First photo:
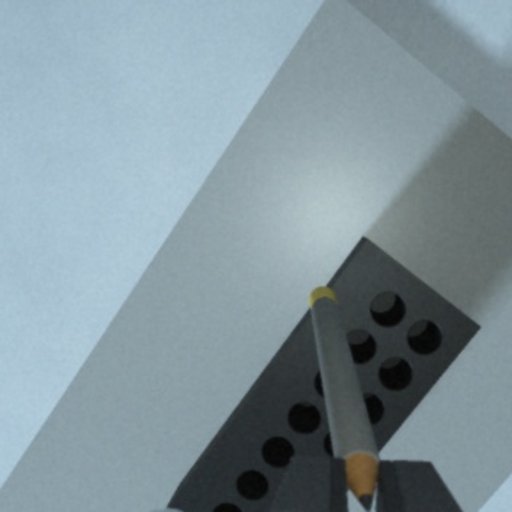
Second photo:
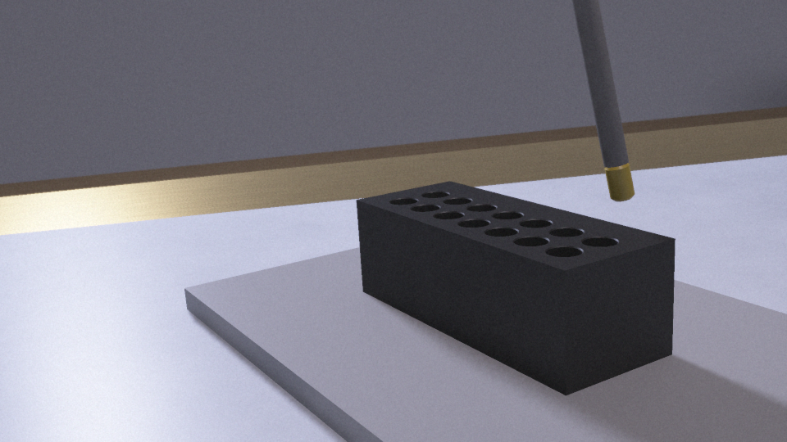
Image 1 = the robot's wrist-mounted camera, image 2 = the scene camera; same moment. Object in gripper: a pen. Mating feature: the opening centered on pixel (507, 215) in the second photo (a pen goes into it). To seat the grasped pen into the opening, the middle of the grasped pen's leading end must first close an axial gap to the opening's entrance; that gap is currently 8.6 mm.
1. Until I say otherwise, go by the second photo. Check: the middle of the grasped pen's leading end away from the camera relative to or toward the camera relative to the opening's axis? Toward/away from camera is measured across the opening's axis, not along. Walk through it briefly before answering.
The second photo: leading end at [623, 198], opening at [507, 215]
The first photo: leading end at [322, 298], opening at [304, 418]
Let g be the gap along the axis, d the offset away from the second photo's camera, and s the offset to the right in the second photo
s ≈ 38.0 mm
In the second photo it looks 4.3 mm out along the axis: 0.97 g + 0.26 d - 0.02 s = 4.3
In the first photo it looks 0.5 mm across the axis (right is positive): -0.95 d - 0.31 s = 0.5
Solving: g = 8.7 mm, d = -12.9 mm
Answer: Toward
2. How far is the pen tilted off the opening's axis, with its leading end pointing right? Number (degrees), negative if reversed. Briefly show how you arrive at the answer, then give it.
Leading end at [623, 198]
50 mm back along its center line: [593, 46]
If it were straight, that would be at [624, 41]
The difference has a component of 31.1 px left
At about 3.35 px/mm, that's 31.1 / 3.35 = 9.3 mm
Its rear end leans asin(9.3 / 50) = 11° that way, so its leading end points right
Answer: 11
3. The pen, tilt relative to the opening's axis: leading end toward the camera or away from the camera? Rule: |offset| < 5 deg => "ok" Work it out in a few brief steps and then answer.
If it were straight, the pen would be seen about 76° from end-on
It's seen about 73° from end-on
Its rear end leans 76 - 73 = 3° toward the camera, so its leading end points away from the camera
Answer: ok
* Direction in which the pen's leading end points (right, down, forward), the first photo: [-0.05, -0.45, 0.89]
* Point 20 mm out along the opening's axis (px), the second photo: [506, 158]
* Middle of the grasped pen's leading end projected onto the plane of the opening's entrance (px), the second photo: [622, 224]
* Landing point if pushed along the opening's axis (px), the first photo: [322, 295]
